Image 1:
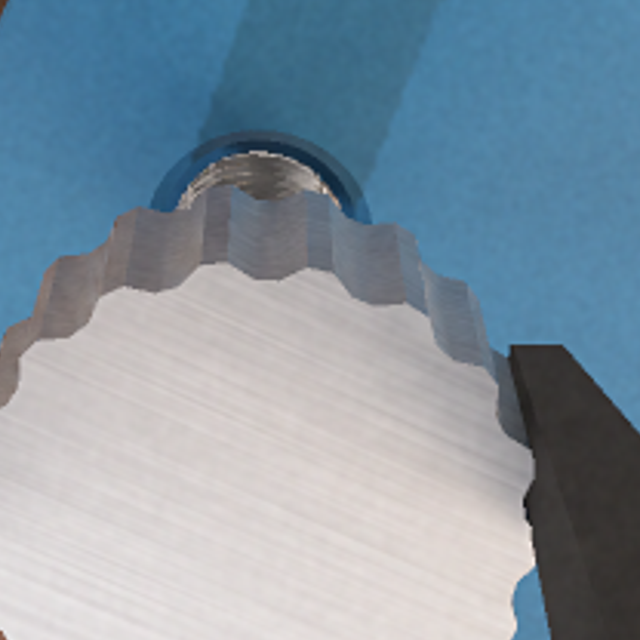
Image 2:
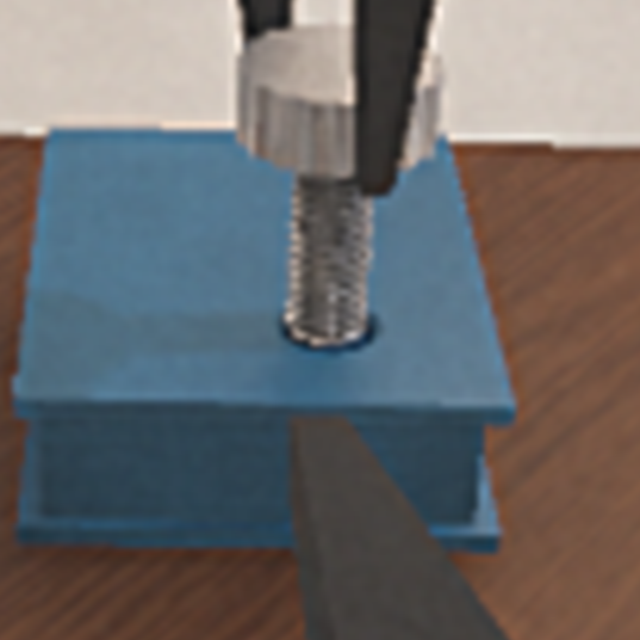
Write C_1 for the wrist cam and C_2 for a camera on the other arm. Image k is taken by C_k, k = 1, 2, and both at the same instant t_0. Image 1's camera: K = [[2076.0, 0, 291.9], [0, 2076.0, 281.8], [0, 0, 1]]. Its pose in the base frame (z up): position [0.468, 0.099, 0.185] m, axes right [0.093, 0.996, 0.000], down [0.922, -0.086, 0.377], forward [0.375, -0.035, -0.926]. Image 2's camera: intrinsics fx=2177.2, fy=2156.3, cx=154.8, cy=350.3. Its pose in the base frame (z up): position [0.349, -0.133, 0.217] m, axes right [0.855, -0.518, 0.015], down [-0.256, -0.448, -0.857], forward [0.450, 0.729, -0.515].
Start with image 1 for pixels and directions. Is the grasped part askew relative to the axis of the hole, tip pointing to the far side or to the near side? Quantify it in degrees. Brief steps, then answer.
Tip at (258, 229)
30 mm back along its center line: (252, 420)
If it were straight, that would be at (249, 422)
The difference has a component of 2.2 px to the near side
At about 16.4 px/mm, that's 2.2 / 16.4 = 0.1 mm
Its tail end leans asin(0.1 / 30) = 0° that way
Answer: 0 degrees
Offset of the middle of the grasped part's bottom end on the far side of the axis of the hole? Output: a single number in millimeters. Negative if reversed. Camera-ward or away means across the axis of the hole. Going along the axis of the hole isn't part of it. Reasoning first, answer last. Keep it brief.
Image 1: tip at (258, 229), hole at (259, 238)
Image 2: tip at (325, 326), hole at (329, 325)
Let g be the gap along the axis, d the offset away from image 1's camera, and s the offset to the right in image 1
s ≈ -0.1 mm
In image 1 it looks -0.6 mm out along the axis: 0.36 g + 0.93 d = -0.6
In image 2 it looks -0.1 mm out along the axis: 0.86 g + 0.24 d + 0.44 s = -0.1
Solving: g = 0.1 mm, d = -0.7 mm
Answer: -0.7
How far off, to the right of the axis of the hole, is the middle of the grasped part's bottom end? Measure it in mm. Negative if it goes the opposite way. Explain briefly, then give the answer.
Tip at (258, 229), hole at (259, 238)
Gap along the axis ≈ 0.2 mm
Pushed straight in, it lands at (258, 228)
Its miss has a component of 1.4 px left
Scale that way ≈ 14.6 px/mm
Offset = 1.4 / 14.6 = 0.1 mm
Answer: -0.1
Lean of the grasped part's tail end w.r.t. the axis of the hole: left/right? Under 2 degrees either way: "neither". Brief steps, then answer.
Tip at (258, 229)
30 mm back along its center line: (252, 420)
If it were straight, that would be at (249, 422)
The difference has a component of 2.7 px right
At about 18.2 px/mm, that's 2.7 / 18.2 = 0.1 mm
Its tail end leans asin(0.1 / 30) = 0° that way
Answer: neither
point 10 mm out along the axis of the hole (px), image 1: (256, 294)
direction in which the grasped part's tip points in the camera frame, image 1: [-0.01, -0.37, 0.93]
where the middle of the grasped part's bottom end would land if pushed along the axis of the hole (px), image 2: (325, 327)
